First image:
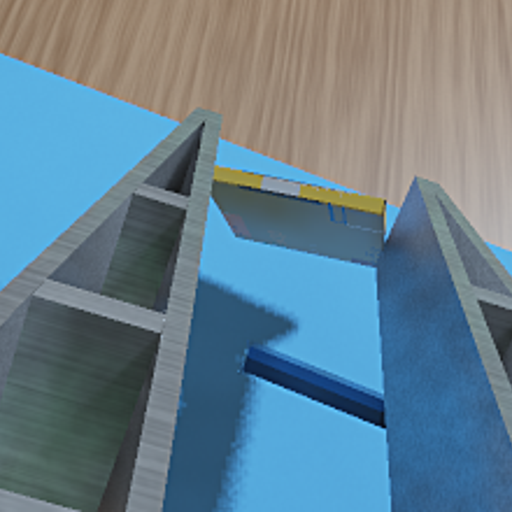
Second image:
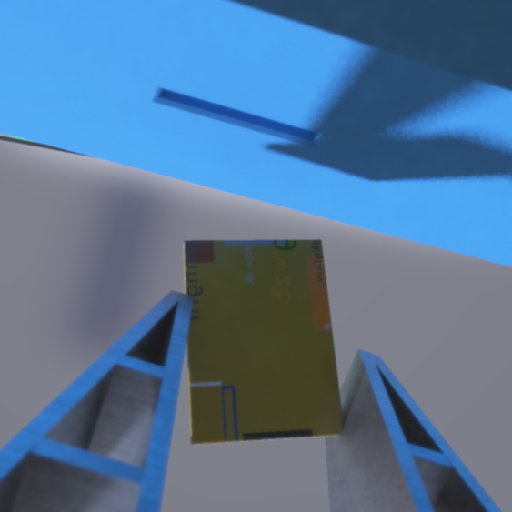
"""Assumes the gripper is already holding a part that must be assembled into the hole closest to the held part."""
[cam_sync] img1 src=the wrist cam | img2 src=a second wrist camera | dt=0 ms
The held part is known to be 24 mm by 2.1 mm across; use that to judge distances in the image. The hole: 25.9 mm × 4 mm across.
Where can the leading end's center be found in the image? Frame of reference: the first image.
(309, 246)
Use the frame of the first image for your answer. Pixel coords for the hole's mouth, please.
(321, 388)
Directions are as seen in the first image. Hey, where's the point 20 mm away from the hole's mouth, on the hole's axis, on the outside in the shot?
(345, 374)
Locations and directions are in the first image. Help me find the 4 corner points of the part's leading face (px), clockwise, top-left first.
(239, 224), (385, 256), (383, 270), (236, 237)
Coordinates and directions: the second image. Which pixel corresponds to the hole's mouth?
(239, 118)
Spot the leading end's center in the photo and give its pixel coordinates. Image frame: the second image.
(252, 241)
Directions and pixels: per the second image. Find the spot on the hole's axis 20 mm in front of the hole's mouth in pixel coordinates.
(217, 240)
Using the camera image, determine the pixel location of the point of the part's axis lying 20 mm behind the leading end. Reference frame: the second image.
(262, 360)
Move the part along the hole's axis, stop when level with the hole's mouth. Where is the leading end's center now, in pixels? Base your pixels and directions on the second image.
(264, 168)
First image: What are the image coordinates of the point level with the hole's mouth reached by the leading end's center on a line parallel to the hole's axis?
(297, 265)
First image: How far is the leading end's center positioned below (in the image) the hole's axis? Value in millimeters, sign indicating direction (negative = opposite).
-18.9
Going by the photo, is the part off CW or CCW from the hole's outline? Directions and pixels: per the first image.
It's off 6° CCW.
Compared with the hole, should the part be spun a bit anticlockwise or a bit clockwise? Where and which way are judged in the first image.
clockwise
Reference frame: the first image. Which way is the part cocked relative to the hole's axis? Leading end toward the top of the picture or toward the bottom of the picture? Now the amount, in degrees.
0°
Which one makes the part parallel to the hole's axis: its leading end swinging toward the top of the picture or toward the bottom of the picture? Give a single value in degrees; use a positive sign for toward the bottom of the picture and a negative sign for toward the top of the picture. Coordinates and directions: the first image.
0
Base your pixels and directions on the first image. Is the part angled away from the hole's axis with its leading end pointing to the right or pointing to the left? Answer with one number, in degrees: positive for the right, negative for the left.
13
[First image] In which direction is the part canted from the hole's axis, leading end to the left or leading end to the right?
Right
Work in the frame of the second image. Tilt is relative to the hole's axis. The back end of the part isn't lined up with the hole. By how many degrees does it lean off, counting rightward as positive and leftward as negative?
+13°
